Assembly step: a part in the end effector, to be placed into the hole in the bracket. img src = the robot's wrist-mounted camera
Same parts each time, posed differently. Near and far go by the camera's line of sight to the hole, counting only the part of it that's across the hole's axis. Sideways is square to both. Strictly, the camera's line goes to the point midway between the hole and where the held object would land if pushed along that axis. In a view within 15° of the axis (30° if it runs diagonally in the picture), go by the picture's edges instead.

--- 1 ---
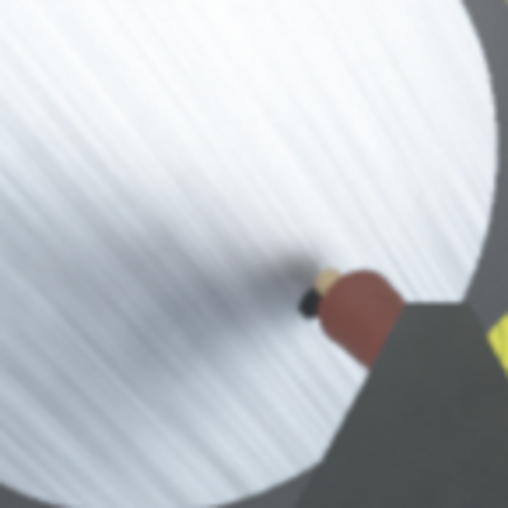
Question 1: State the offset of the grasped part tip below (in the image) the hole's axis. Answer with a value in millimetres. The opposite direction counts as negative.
-3.5
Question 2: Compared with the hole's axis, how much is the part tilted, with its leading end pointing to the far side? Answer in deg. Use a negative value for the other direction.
2
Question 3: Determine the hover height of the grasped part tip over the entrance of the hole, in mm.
0.4

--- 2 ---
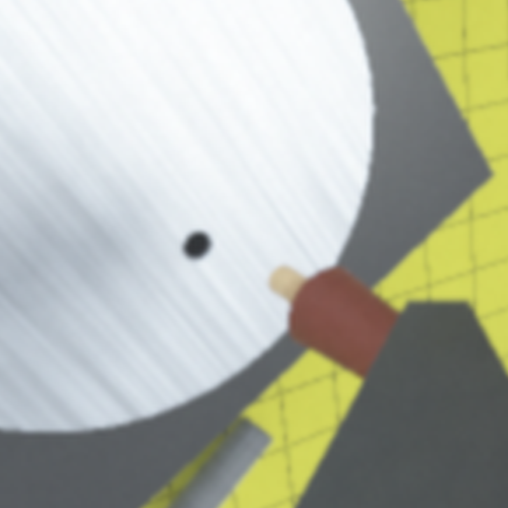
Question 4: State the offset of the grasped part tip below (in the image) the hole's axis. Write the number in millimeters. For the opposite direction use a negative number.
-2.7
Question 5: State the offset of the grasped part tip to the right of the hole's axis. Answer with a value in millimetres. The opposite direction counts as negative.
0.9
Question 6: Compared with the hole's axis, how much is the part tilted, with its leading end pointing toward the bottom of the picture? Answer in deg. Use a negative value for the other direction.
-8
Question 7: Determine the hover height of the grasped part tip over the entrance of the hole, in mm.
23.9
